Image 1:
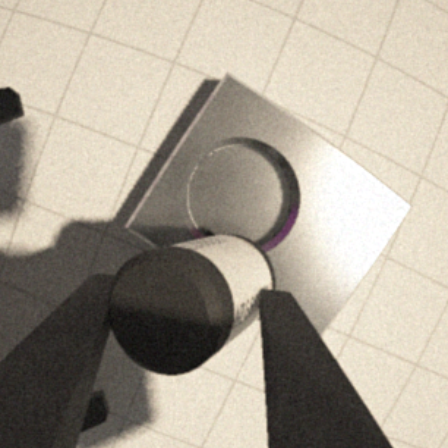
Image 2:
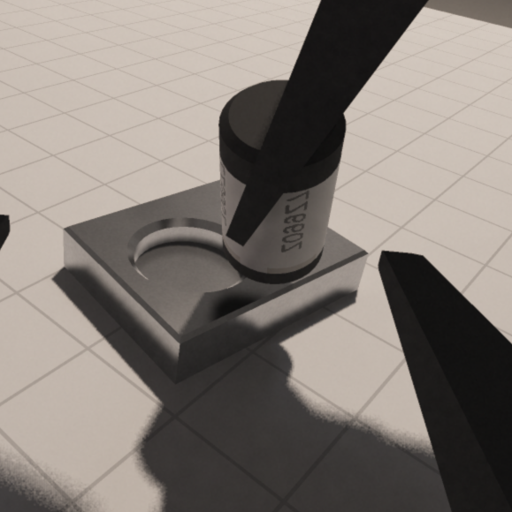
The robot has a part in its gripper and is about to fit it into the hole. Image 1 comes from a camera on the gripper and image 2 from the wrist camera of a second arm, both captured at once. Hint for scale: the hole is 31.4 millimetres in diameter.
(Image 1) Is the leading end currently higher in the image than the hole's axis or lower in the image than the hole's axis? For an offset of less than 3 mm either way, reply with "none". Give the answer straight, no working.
Lower
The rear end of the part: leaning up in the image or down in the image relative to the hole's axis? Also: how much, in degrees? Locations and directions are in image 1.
Up, 2°
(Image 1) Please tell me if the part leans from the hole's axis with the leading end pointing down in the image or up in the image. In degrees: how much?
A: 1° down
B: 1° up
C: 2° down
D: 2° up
C
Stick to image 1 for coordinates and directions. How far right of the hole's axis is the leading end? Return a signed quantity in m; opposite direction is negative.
-0.0025
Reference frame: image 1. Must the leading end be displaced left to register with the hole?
No
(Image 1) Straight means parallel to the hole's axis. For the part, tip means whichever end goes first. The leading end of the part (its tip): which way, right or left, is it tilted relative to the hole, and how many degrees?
Right, 22°
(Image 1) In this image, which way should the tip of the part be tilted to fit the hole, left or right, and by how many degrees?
Left, 22 degrees
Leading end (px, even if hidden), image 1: (232, 279)
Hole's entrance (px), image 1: (240, 198)
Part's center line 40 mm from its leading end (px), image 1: (168, 311)
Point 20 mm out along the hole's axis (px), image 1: (246, 201)
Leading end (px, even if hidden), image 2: (272, 246)
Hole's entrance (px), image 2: (191, 251)
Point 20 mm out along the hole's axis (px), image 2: (198, 189)
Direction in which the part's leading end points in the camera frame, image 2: [0.07, 0.60, 0.80]
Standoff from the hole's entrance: 0.0103 m
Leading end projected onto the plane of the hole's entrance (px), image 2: (266, 277)
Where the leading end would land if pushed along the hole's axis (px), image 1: (231, 272)
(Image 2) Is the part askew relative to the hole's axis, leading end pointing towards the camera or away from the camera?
Away
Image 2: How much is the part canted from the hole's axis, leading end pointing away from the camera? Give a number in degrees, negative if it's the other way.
21
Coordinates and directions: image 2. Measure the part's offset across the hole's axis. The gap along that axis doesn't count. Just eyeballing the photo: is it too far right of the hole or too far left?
It's too far right.
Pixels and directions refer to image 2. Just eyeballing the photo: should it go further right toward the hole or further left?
It should go further left.
